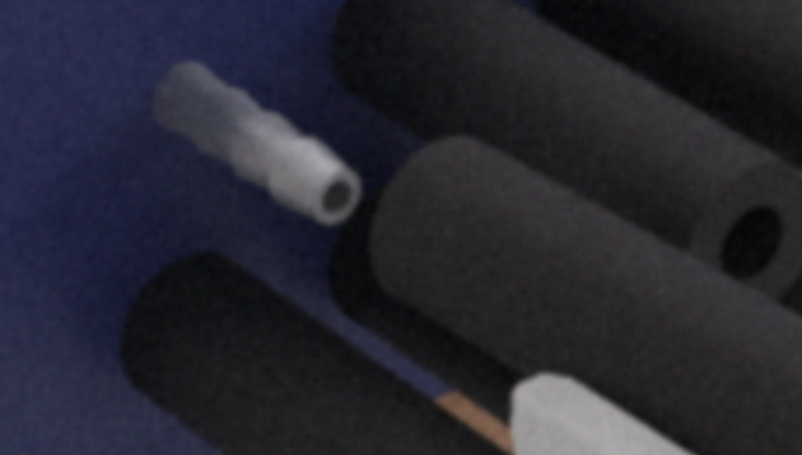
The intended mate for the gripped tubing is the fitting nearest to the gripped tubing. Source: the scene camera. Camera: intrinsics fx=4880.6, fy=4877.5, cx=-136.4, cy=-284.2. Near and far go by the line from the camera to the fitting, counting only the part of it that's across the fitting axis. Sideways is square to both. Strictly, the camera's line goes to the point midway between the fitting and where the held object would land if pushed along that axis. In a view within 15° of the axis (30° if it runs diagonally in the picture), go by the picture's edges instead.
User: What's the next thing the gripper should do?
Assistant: Tilt the gripped tubing's rear end 2 degrees down in the image, pivoting on its leading end. Move the gripped tubing 2.1 mm down in the image and 2.5 mm away from the camera. Then guide it straight on.
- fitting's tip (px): (336, 196)
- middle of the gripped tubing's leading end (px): (433, 216)
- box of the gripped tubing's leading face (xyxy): [367, 134, 499, 298]
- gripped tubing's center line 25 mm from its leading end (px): (747, 395)
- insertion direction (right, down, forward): [-0.54, -0.33, 0.78]
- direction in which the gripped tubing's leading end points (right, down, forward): [-0.58, -0.30, 0.75]
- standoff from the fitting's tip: 9.6 mm
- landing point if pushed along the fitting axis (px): (331, 150)
